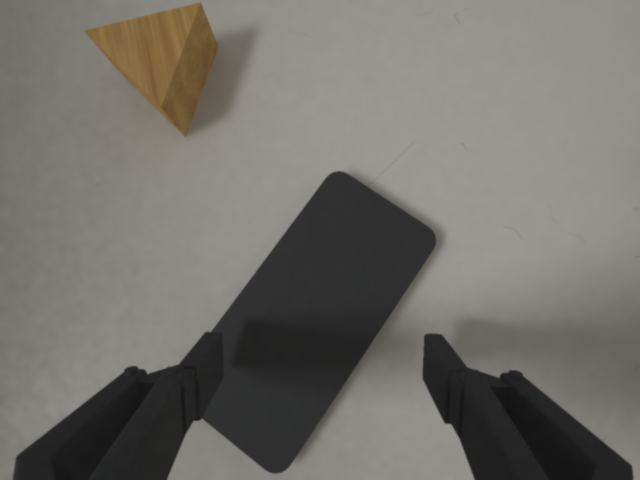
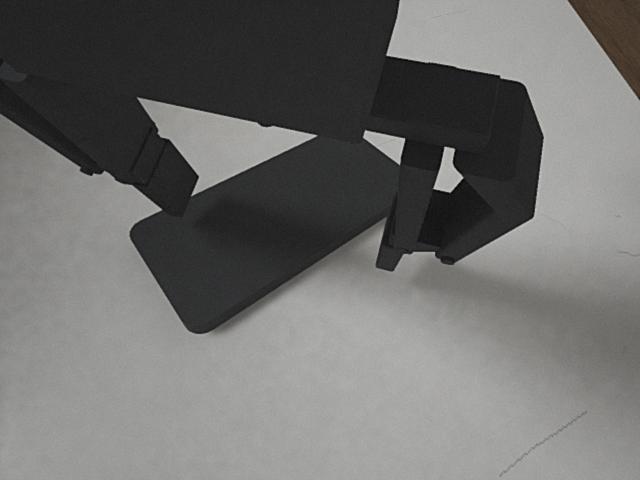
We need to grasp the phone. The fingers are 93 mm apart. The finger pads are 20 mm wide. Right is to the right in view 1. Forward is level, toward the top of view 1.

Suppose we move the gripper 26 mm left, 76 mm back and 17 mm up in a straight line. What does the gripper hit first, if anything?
Nothing
